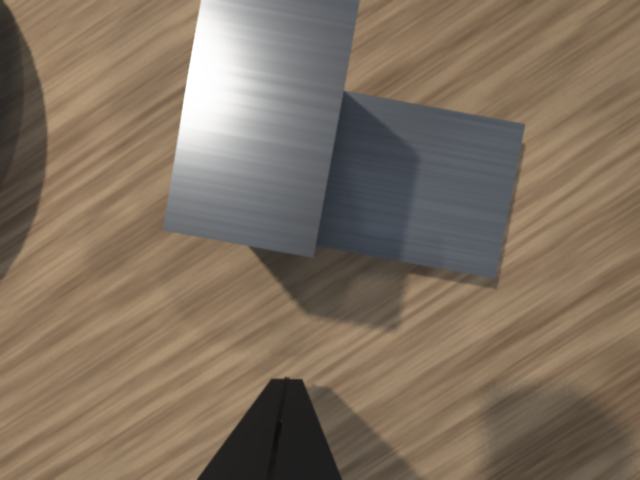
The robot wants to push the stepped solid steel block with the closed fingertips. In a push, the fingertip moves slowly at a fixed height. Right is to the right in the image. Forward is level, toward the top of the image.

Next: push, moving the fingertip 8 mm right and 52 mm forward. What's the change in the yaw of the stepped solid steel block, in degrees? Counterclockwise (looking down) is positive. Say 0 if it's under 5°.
0

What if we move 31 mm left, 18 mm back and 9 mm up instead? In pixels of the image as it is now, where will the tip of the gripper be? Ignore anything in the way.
[181, 462]

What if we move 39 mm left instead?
[169, 390]

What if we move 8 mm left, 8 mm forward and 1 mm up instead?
[262, 368]

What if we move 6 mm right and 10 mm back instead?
[305, 419]

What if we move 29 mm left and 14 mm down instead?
[213, 373]
